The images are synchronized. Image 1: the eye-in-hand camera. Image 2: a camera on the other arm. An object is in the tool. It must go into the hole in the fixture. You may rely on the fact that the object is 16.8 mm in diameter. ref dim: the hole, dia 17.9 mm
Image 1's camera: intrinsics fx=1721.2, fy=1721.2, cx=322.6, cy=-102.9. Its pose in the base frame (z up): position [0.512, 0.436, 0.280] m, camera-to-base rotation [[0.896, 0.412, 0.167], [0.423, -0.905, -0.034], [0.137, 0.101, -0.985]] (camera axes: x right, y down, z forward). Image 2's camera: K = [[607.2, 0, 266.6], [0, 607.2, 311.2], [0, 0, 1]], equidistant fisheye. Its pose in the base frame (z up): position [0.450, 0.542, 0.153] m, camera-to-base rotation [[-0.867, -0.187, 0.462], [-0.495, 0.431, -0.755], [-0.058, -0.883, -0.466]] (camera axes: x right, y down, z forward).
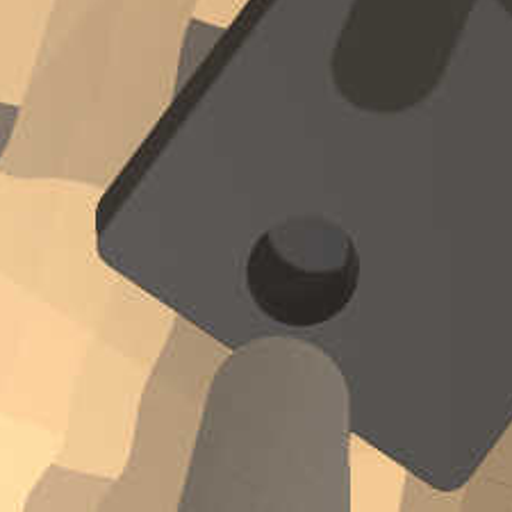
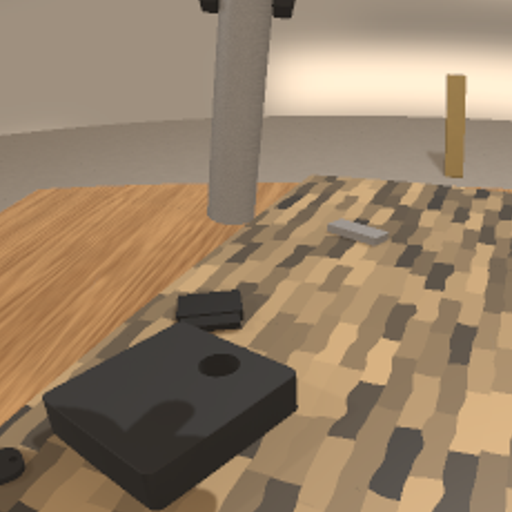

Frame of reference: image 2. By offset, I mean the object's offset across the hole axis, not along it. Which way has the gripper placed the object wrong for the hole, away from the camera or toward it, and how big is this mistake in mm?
Toward the camera, 7.6 mm.
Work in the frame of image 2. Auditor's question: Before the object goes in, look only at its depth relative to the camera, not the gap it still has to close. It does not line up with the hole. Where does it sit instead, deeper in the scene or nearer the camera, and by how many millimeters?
Nearer the camera, 7.6 mm
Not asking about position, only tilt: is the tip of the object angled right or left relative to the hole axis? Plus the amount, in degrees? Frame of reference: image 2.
Left, 8°
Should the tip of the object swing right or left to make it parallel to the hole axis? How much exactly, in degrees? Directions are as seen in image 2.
Right, 8°
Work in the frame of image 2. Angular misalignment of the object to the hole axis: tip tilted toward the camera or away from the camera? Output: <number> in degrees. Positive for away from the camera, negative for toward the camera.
7
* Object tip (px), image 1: (278, 407)
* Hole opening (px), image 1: (303, 271)
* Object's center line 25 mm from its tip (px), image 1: (268, 481)
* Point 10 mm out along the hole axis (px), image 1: (311, 292)
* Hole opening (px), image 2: (219, 364)
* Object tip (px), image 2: (230, 214)
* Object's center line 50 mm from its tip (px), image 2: (240, 76)
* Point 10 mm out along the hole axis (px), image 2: (216, 344)
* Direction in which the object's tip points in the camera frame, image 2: [-0.09, 0.83, 0.55]
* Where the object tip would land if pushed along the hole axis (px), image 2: (244, 372)
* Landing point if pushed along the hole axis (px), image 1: (230, 239)
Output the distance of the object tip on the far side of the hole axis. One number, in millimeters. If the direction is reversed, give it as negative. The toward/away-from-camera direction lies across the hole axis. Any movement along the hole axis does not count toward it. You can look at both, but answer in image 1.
-8.9
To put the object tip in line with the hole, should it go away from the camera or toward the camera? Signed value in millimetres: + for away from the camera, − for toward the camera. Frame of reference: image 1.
8.9
